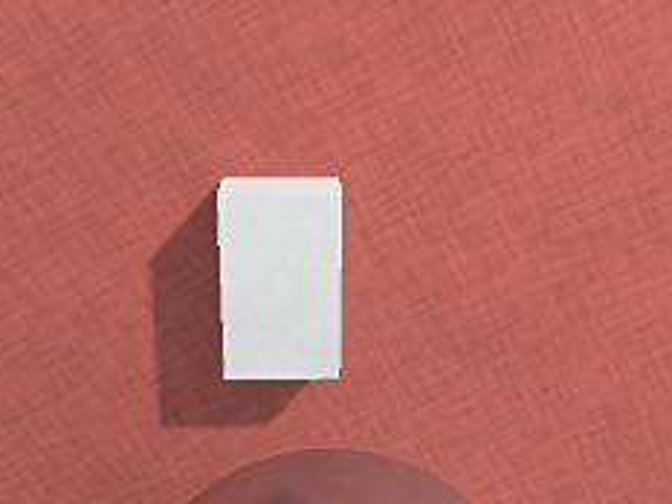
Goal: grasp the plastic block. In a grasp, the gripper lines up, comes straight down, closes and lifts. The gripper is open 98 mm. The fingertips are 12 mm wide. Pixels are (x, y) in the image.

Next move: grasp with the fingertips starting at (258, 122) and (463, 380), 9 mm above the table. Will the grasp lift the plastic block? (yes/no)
no
